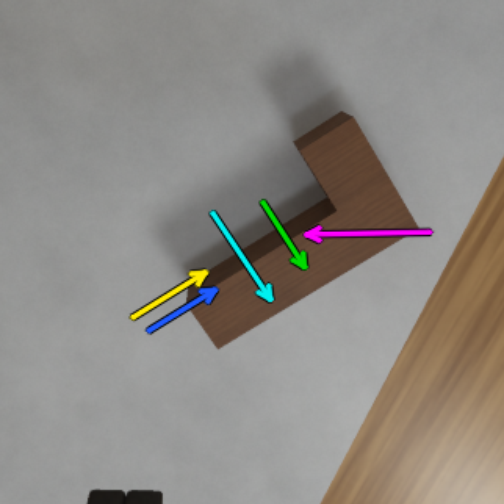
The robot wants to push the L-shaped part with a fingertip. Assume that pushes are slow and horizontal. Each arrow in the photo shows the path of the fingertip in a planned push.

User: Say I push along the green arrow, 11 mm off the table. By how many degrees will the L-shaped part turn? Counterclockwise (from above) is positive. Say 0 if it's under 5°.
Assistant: 24
